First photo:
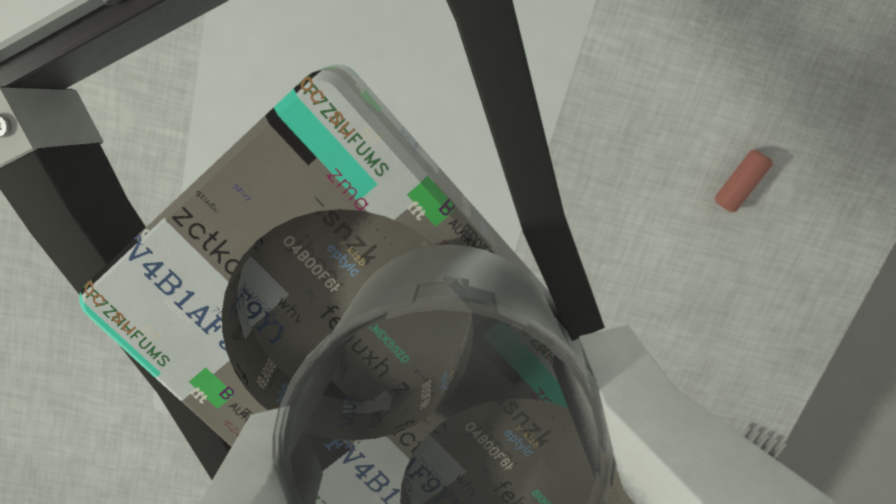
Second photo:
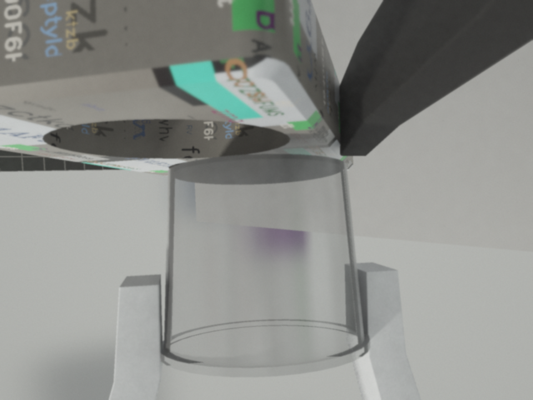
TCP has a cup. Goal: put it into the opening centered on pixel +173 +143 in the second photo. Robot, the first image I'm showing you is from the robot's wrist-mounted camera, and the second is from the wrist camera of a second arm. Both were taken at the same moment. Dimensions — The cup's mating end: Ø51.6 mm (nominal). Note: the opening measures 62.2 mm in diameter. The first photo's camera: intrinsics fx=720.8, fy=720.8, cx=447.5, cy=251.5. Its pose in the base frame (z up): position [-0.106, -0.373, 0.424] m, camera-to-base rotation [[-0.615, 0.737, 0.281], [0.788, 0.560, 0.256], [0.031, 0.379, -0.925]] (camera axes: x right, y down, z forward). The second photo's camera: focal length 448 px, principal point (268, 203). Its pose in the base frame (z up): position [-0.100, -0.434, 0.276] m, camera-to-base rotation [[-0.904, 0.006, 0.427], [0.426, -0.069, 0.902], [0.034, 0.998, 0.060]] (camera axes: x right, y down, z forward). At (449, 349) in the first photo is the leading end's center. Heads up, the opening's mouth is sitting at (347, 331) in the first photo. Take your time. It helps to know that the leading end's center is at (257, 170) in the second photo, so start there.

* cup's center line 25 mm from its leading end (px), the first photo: (446, 396)
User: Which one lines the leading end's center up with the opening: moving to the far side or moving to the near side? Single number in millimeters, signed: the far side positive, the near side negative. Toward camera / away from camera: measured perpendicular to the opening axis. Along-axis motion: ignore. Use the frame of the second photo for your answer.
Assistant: -10.3
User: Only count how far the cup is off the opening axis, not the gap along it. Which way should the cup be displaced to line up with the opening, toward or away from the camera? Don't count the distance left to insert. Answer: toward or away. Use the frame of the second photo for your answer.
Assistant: toward
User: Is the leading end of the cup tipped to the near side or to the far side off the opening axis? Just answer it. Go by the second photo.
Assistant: far side
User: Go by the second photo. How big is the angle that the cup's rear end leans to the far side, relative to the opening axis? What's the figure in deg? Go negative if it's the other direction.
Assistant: -3
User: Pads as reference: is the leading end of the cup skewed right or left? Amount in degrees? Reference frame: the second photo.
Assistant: 0 degrees
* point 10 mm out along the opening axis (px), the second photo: (174, 181)
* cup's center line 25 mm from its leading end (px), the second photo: (261, 256)
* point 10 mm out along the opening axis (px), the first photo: (341, 348)
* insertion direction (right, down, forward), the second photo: [-0.03, -1.00, 0.02]
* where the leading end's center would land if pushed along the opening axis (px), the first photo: (450, 337)
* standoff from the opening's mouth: 6.6 mm
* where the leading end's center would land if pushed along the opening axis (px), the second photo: (257, 148)
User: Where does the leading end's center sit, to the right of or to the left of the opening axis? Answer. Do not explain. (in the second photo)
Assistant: right
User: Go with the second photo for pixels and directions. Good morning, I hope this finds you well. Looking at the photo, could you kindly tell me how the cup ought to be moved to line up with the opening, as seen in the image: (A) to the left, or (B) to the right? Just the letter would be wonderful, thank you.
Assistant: A
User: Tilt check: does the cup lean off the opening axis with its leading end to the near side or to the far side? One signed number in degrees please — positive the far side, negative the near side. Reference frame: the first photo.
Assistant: 3
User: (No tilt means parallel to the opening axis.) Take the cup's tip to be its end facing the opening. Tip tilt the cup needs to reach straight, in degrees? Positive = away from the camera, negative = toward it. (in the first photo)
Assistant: -3°
